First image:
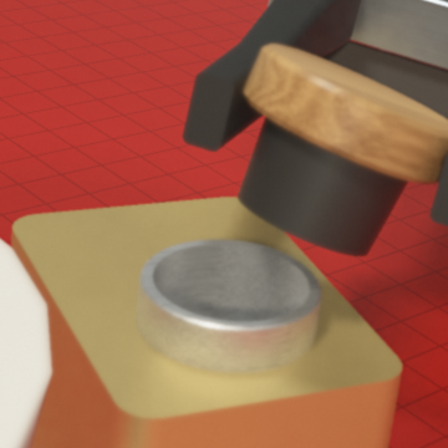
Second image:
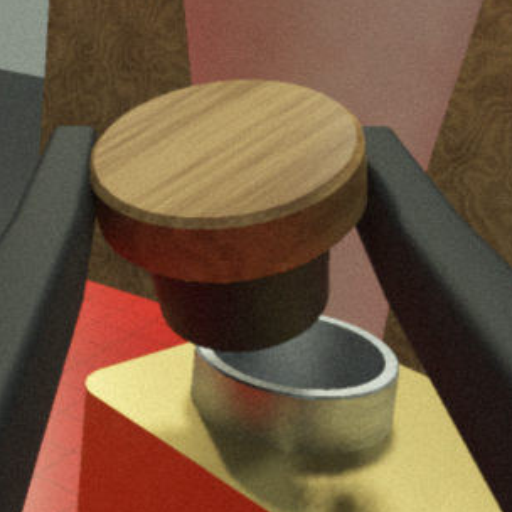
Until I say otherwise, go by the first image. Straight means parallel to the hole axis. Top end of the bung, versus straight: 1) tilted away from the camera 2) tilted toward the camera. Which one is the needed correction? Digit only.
2
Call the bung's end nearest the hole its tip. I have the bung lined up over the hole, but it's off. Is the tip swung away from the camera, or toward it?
Toward the camera.
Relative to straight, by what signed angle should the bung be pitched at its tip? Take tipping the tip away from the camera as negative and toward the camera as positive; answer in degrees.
-14°
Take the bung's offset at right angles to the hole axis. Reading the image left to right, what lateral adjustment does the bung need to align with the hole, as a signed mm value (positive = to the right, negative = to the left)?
-11 mm
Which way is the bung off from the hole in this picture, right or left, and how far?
Right, 11 mm
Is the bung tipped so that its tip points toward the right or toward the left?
Its tip points toward the left.
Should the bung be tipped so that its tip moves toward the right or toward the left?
Its tip should move toward the right.
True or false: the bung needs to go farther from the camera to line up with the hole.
False
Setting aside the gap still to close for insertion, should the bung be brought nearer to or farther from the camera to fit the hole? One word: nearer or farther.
nearer
